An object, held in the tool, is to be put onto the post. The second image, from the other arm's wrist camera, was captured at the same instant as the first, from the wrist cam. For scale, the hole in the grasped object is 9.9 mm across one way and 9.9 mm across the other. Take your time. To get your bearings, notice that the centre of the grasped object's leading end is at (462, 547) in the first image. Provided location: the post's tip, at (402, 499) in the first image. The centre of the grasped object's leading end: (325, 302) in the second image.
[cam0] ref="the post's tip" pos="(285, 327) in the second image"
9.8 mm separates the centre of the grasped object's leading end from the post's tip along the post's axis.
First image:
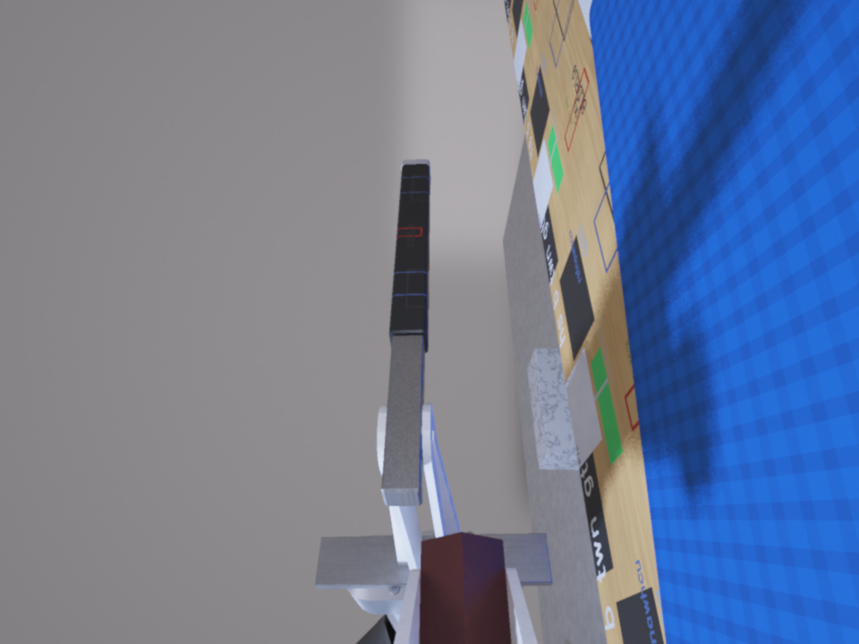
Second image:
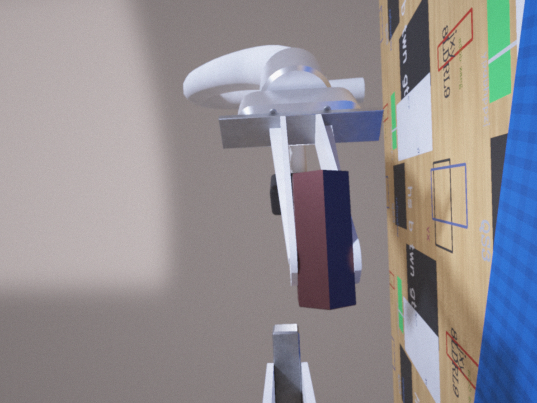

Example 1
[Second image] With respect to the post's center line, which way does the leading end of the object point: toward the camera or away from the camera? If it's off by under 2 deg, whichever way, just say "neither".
neither
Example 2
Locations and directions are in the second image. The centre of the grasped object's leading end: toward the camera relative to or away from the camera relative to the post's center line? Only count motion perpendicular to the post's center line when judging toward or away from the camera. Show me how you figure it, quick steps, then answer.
The second image: leading end at (325, 302), post at (285, 327)
The first image: leading end at (462, 547), post at (402, 499)
Let g be the gap along the axis, d the offset away from the second image's camera, and s the offset to the right in the second image
s ≈ 14.5 mm
In the second image it looks 7.8 mm out along the axis: 0.96 g + 0.29 d - 0.02 s = 7.8
In the first image it looks 10.5 mm out along the axis: 0.92 g - 0.39 d - 0.02 s = 10.5
Solving: g = 9.8 mm, d = -4.5 mm
Final answer: Toward
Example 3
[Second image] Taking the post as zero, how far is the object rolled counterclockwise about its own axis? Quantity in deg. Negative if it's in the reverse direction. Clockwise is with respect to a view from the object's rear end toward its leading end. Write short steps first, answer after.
Across its leading end, its midline runs from (298, 303) to (352, 301)
Matched to the post, that would run from (298, 303) to (353, 301)
So it's rolled about 1° counterclockwise
Final answer: +1
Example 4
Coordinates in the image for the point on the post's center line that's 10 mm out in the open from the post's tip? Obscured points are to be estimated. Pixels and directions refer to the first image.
(400, 541)
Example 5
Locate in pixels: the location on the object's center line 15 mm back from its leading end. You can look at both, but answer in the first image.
(464, 618)
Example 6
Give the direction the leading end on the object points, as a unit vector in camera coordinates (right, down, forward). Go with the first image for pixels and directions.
[0.00, -0.75, 0.66]
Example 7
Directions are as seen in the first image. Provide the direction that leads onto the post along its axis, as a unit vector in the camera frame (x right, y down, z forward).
[0.00, -0.75, 0.66]
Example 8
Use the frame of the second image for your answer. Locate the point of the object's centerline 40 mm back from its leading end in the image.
(319, 187)
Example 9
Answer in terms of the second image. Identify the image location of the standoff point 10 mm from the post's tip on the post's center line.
(284, 299)
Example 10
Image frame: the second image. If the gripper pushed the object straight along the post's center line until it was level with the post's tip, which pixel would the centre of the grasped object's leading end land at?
(327, 331)
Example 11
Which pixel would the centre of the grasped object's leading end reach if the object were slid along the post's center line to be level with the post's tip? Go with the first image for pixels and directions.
(460, 507)
